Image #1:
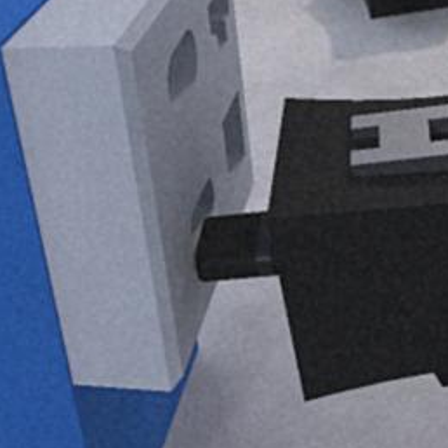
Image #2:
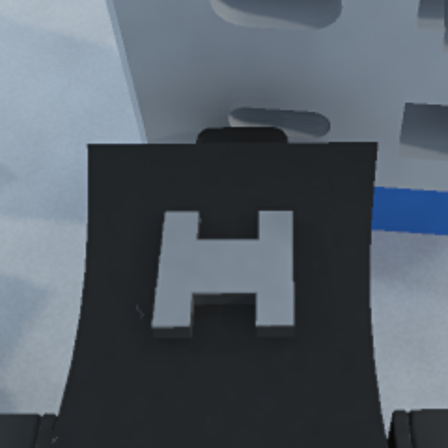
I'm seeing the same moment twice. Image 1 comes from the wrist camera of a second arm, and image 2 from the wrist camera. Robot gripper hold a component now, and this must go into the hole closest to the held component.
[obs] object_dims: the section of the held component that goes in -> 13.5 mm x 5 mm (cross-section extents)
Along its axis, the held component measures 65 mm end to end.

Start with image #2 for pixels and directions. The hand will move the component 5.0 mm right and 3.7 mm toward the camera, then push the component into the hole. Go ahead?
Not yet. Swing the component's rear end 5° left and 6° away from the camera, pivoting on its tip. Then make that move, and push it straight in.
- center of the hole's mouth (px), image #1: (202, 212)
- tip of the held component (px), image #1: (202, 249)
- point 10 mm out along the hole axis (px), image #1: (266, 213)
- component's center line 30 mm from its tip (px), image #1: (402, 229)
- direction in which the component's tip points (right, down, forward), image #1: [-0.97, 0.12, 0.23]
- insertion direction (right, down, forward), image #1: [-0.96, 0.01, 0.28]
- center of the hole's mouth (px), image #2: (279, 123)
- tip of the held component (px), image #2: (242, 137)
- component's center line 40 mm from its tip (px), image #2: (231, 396)
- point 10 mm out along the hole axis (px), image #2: (272, 180)
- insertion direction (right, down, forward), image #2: [0.09, -0.80, 0.60]
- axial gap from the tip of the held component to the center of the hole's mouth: 0.9 mm
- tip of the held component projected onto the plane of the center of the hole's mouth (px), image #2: (243, 133)
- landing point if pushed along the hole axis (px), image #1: (197, 248)
